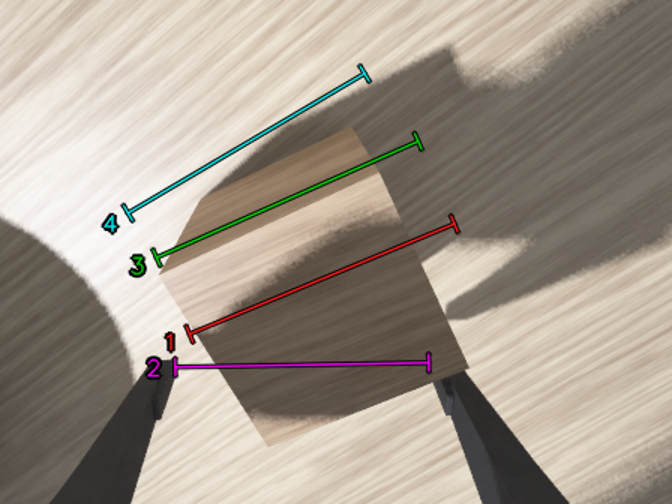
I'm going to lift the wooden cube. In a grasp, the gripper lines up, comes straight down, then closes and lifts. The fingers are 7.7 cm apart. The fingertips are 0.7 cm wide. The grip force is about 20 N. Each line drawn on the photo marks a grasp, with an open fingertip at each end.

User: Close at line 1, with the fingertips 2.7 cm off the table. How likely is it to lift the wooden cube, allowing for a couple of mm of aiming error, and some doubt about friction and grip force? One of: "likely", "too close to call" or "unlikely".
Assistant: likely
